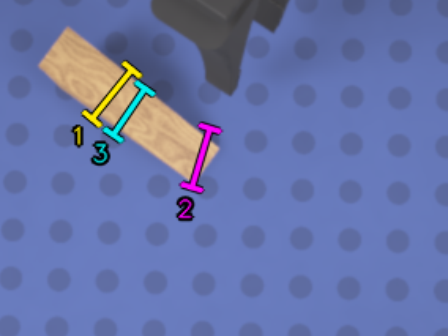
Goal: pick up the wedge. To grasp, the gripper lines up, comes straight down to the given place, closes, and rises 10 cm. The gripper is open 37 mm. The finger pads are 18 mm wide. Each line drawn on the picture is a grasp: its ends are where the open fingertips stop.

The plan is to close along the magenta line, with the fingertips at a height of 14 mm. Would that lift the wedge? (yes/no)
no
